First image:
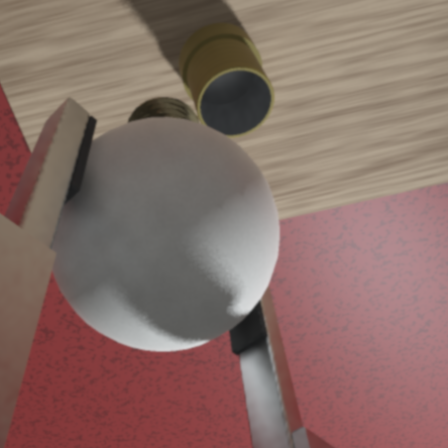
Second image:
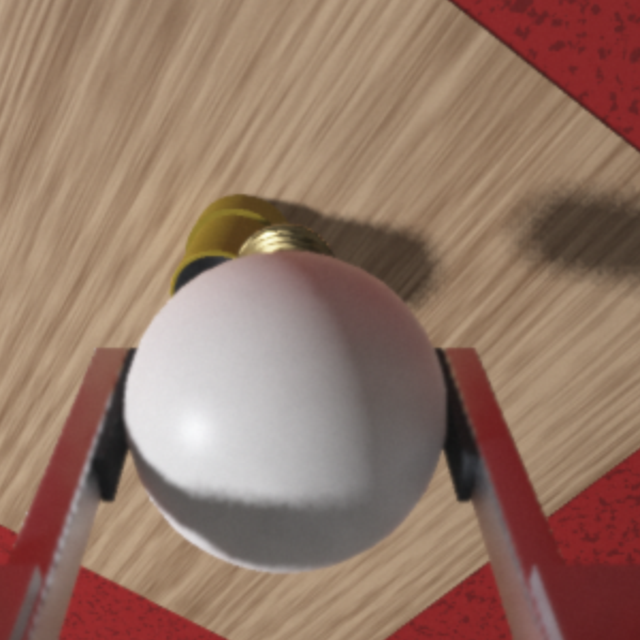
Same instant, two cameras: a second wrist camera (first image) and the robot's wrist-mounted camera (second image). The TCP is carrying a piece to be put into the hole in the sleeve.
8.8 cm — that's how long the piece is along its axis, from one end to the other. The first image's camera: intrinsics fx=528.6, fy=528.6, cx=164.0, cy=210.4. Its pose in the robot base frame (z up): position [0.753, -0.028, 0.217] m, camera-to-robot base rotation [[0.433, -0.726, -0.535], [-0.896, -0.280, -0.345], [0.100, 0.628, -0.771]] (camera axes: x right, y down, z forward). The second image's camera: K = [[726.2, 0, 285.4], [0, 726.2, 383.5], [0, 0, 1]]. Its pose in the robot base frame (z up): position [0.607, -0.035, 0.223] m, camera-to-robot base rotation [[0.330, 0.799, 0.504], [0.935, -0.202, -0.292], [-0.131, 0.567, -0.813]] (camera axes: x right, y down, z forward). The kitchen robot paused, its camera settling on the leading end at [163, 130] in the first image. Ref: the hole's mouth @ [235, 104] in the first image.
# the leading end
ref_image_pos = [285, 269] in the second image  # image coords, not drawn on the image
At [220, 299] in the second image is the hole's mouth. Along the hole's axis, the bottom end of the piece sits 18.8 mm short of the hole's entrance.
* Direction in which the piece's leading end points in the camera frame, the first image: [0.00, -0.56, 0.83]
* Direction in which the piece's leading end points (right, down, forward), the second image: [0.00, -0.56, 0.83]
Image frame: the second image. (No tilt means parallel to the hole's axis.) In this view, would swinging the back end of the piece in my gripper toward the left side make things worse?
No
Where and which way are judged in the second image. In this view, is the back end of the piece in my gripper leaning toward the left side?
No
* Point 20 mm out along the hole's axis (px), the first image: [247, 131]
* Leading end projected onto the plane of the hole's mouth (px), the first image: [158, 104]
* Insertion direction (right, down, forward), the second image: [0.13, -0.57, 0.81]
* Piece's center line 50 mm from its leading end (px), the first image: [163, 211]
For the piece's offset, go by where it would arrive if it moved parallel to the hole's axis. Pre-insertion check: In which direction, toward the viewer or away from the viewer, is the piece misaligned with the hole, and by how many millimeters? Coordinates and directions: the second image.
Toward the viewer, 26.0 mm
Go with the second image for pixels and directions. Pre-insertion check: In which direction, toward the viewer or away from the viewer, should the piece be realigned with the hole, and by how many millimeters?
Away from the viewer, 26.0 mm
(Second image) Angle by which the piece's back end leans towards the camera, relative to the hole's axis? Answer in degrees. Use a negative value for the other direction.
3
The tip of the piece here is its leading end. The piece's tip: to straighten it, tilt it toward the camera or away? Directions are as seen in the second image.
Toward, by 3°.
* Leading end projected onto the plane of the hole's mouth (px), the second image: [294, 239]
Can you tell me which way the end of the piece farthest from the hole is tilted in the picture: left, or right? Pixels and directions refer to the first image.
Left
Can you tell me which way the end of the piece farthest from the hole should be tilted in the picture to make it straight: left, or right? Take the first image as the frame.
Right
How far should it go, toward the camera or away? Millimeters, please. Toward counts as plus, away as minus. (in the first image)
-10.4 mm
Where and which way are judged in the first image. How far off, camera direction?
10.4 mm too close to the camera.
